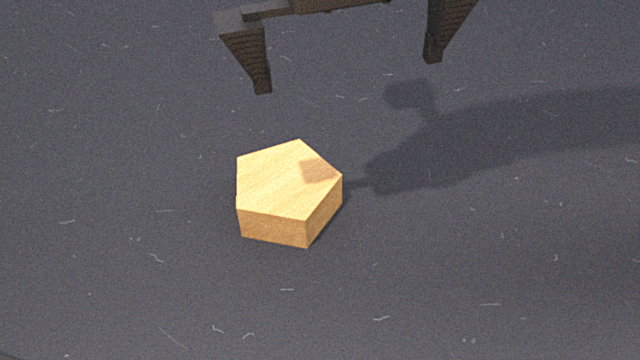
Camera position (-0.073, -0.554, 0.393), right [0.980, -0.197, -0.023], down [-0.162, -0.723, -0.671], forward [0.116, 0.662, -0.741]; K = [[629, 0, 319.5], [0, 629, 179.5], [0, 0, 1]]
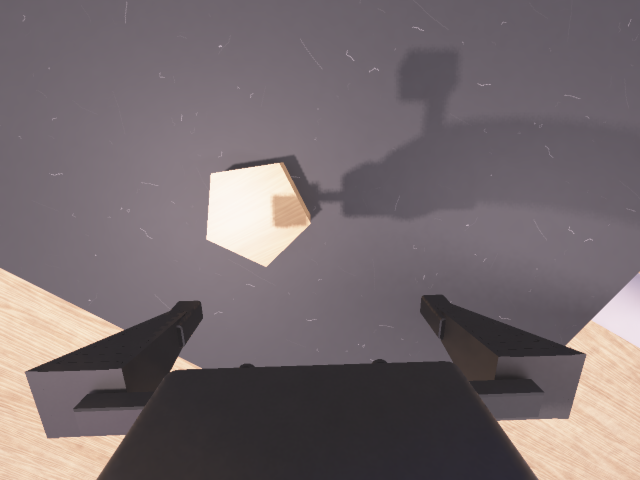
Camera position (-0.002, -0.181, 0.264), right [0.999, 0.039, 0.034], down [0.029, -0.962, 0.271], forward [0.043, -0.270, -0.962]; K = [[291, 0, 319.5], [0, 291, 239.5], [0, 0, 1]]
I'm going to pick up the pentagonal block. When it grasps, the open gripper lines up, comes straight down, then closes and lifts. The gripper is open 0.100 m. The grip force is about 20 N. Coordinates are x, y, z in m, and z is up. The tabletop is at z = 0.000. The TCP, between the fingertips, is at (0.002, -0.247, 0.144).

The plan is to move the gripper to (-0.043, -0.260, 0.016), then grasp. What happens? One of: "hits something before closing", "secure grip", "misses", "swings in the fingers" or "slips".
slips

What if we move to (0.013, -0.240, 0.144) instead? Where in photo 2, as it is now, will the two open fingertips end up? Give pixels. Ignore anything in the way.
(228, 297) and (447, 292)

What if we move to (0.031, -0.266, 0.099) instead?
(278, 301) and (436, 297)

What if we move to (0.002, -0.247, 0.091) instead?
(232, 267) and (389, 264)

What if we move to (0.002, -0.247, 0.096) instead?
(230, 270) and (392, 267)
